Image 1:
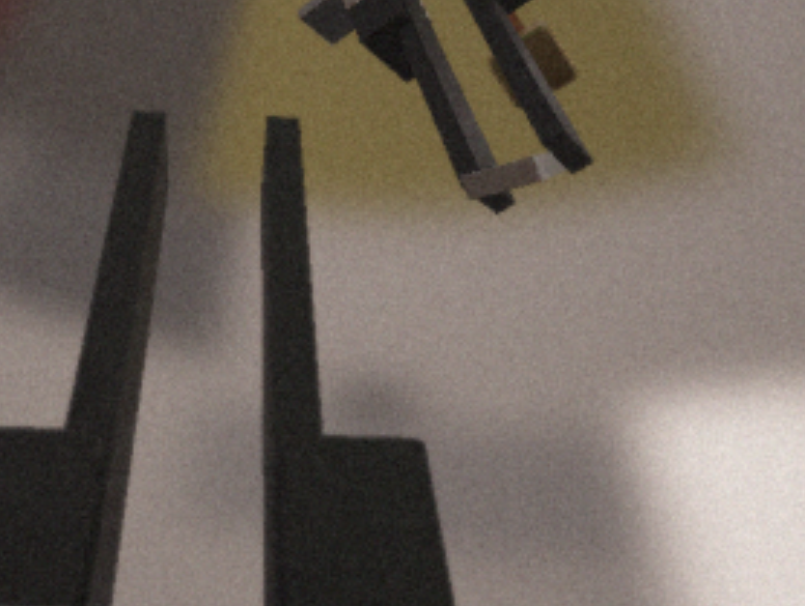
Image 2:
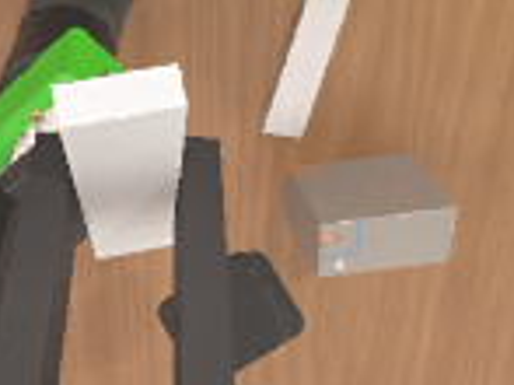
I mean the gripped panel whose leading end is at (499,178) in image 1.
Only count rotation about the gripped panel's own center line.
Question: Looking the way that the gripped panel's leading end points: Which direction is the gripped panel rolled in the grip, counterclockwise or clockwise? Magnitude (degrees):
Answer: 13° counterclockwise
